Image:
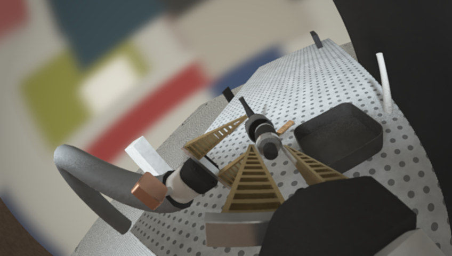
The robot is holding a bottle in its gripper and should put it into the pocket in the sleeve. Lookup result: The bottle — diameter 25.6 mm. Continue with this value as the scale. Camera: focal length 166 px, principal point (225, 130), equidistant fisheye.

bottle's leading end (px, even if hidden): (265, 133)
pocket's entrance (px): (261, 131)
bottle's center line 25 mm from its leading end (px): (267, 139)
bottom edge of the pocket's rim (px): (260, 143)
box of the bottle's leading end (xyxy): [256, 124, 273, 141]
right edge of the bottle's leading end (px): (273, 133)
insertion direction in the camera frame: [-0.02, -0.28, 0.96]
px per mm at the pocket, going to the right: 0.8
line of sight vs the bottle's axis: 17°
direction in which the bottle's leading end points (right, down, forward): [0.15, -0.26, 0.95]
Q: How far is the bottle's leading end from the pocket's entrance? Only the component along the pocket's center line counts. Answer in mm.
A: Hard to tell at this size: probably 0 to 10 mm. A closer look would settle it.
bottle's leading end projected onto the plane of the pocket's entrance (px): (264, 132)
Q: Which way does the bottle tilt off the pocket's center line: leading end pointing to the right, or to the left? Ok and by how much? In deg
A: 9° right
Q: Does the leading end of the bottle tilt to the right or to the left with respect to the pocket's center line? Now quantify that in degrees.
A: 9° right
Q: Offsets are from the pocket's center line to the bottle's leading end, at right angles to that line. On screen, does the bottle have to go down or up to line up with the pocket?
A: Up
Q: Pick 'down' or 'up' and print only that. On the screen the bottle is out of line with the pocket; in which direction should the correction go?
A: up
